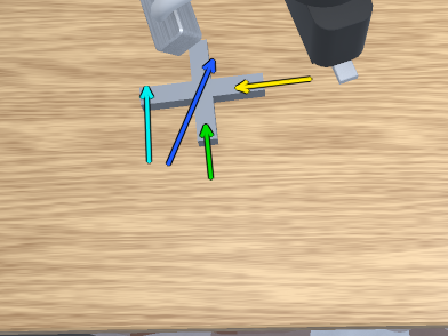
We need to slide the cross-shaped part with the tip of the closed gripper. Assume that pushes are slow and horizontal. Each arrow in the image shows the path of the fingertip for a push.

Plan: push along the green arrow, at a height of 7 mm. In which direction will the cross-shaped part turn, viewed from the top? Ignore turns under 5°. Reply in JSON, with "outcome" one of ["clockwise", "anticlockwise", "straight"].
{"outcome": "straight"}
